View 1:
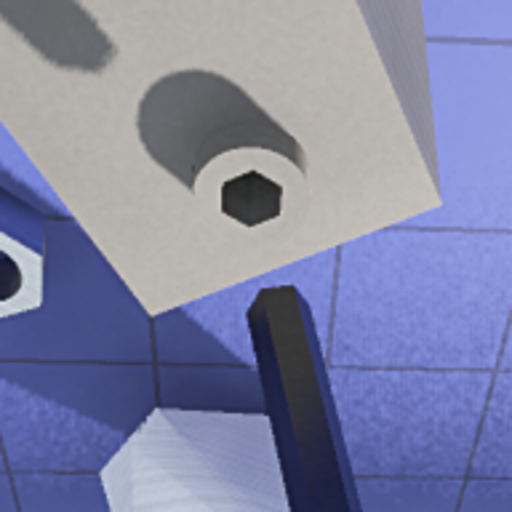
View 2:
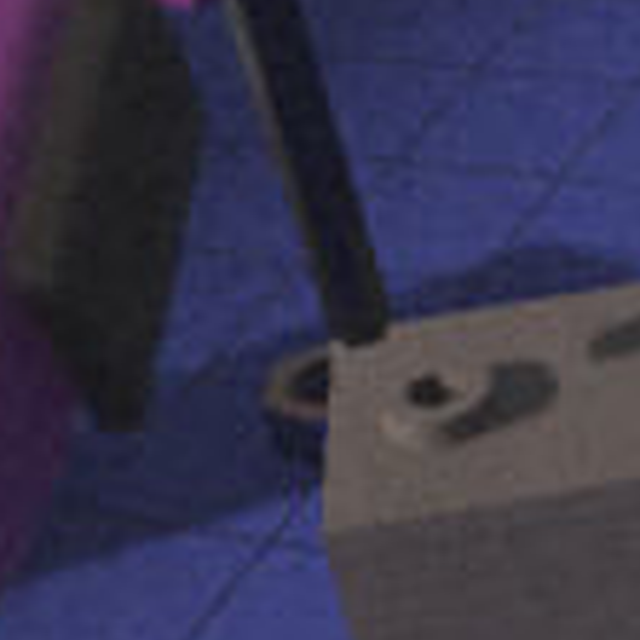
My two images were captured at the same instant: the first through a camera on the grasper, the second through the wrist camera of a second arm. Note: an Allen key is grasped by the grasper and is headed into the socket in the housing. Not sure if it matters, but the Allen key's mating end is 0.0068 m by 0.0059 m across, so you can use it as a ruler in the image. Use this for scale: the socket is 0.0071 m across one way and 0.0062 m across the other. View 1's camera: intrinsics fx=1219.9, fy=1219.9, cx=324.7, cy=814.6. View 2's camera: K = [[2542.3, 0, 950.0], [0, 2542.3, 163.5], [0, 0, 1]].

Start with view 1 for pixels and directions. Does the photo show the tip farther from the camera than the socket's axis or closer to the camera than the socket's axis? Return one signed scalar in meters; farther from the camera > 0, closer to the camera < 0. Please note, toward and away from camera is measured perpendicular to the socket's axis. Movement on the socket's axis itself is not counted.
0.0053

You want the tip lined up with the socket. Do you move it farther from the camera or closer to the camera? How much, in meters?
closer, 0.0053 m

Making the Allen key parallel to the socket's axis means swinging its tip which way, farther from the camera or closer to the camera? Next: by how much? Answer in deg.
closer, 3.1°

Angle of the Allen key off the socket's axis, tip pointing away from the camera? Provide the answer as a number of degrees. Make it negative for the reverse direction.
3.1

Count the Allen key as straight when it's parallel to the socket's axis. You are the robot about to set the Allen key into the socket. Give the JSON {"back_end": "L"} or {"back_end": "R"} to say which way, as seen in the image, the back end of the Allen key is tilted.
{"back_end": "R"}

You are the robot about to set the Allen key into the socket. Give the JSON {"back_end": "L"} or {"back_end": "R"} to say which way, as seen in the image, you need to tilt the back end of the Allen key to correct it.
{"back_end": "L"}

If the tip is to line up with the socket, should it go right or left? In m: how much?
left, 0.0024 m

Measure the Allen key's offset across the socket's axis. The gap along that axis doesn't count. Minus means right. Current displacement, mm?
-2.4 mm
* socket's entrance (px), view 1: (251, 199)
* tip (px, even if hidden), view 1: (277, 306)
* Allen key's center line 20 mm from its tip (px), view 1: (312, 453)
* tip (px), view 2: (363, 329)
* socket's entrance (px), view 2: (434, 389)
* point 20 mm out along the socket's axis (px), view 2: (398, 237)
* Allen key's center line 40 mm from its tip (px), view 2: (271, 36)
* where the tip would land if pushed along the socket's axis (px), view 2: (380, 397)
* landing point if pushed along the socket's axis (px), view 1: (275, 241)

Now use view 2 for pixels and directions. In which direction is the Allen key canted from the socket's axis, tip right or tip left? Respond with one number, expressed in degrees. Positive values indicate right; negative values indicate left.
2.2

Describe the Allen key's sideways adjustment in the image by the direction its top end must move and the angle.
Right, 2.2°
